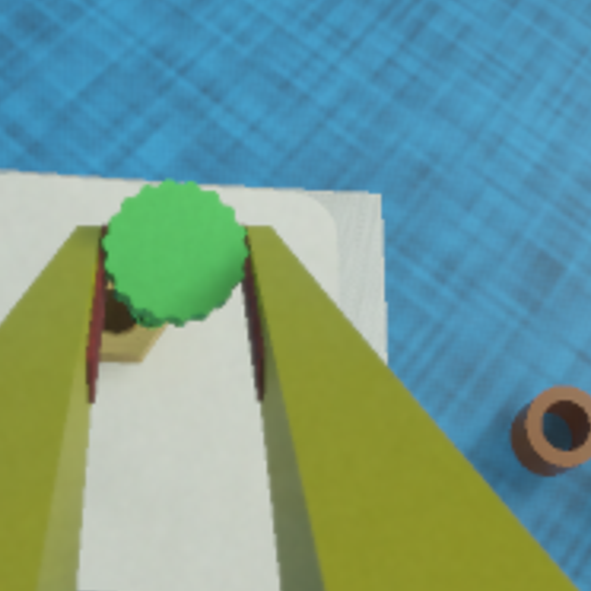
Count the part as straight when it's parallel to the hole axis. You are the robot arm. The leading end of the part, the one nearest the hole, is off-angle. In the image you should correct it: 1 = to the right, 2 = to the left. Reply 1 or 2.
1
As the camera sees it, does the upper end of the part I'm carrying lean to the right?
Yes
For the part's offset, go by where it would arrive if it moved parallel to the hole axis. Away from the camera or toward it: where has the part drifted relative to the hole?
Toward it
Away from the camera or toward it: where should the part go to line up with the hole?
Away from it
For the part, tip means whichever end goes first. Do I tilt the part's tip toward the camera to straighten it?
Yes.
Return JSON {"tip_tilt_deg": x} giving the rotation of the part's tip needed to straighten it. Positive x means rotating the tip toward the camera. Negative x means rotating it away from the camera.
{"tip_tilt_deg": 10}
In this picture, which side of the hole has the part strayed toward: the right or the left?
It has strayed toward the right.
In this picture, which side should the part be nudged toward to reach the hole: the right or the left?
It should be nudged toward the left.
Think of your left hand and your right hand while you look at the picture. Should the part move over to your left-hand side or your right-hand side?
It should move over to the left-hand side.
